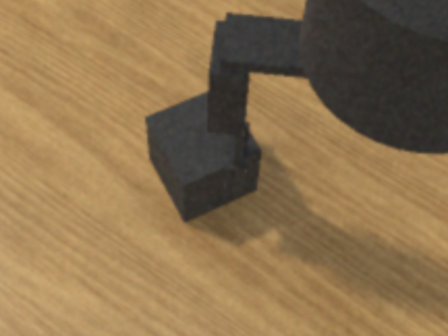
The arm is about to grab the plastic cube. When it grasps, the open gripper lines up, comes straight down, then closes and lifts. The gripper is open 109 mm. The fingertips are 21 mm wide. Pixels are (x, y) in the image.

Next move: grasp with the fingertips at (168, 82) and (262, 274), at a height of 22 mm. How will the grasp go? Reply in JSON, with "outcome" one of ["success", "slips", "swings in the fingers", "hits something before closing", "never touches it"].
{"outcome": "success"}
